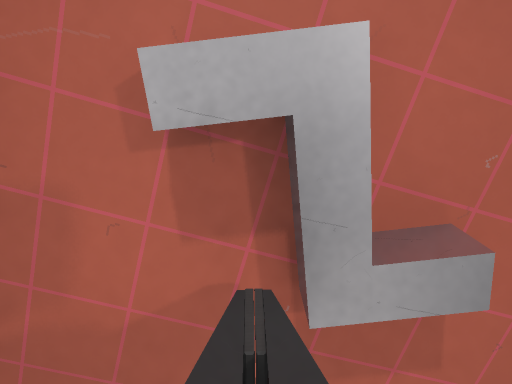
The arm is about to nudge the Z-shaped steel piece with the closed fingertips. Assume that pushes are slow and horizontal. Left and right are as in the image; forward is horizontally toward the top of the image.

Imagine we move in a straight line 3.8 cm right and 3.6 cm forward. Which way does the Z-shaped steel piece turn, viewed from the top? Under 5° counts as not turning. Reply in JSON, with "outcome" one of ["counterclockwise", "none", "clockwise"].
{"outcome": "counterclockwise"}

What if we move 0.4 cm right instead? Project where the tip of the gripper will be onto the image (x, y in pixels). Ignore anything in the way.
(267, 307)

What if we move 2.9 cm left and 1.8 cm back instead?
(161, 357)
